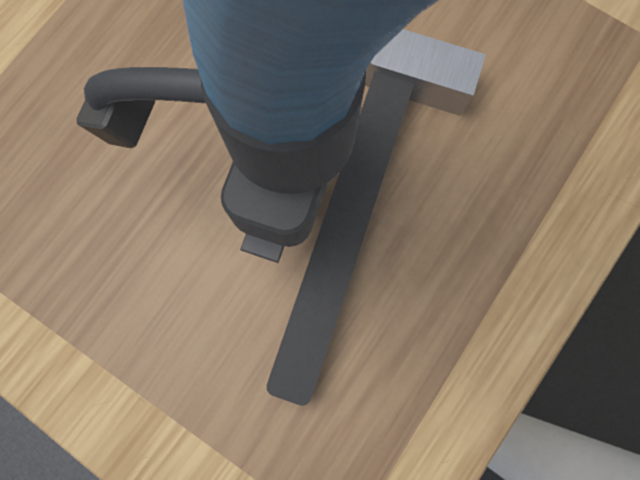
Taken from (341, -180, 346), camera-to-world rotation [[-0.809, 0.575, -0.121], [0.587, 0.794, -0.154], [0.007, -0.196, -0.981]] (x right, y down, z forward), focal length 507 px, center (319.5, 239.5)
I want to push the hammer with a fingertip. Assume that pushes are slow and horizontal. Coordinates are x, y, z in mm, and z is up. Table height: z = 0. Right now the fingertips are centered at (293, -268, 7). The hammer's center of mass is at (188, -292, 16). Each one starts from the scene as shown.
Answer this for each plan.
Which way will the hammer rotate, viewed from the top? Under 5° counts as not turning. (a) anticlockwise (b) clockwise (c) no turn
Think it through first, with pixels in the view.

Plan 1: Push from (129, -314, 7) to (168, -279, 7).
Center of mass: (398, 82)
Path: (440, 23) to (429, 86)
Looking along the push, its line passes 23 mm left of the center of mass.
Pushing on the left turns it clockwise.
Answer: b

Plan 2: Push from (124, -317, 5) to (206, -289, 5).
Center of mass: (398, 82)
Path: (443, 18) to (379, 105)
Looking along the push, its line passes 3 mm right of the center of mass.
That leaves almost no lever to turn it.
Answer: c

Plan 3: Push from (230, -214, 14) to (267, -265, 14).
Center of mass: (398, 82)
Path: (419, 203) to (331, 174)
Looking along the push, its line passes 80 mm left of the center of mass.
Pushing on the left turns it clockwise.
Answer: b

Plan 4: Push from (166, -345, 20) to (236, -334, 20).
Center of mass: (398, 82)
Path: (378, 7) to (308, 70)
Looking along the push, its line passes 49 mm right of the center of mass.
Pushing on the right turns it counterclockwise.
Answer: a

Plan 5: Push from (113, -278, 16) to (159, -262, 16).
Center of mass: (398, 82)
Path: (492, 40) to (456, 90)
Looking along the push, its line passes 37 mm left of the center of mass.
Pushing on the left turns it clockwise.
Answer: b

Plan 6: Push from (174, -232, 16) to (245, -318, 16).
Center of mass: (398, 82)
Path: (467, 135) to (311, 98)
Looking along the push, its line passes 27 mm left of the center of mass.
Pushing on the left turns it clockwise.
Answer: b
